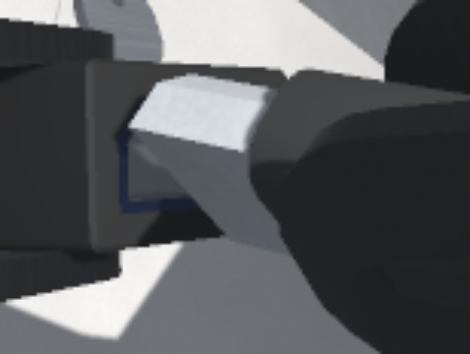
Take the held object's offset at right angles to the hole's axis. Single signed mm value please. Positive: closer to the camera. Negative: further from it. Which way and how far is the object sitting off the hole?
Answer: 2.4

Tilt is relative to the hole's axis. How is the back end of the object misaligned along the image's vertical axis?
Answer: Tilted down

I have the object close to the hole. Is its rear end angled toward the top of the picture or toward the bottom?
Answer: Bottom

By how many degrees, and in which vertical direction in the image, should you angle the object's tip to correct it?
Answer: 11° down

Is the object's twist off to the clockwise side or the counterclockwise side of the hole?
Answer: clockwise

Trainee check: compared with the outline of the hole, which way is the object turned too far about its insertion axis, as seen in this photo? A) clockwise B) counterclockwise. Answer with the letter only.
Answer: A

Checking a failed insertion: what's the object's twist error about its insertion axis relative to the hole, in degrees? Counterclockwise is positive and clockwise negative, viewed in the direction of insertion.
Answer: -37°
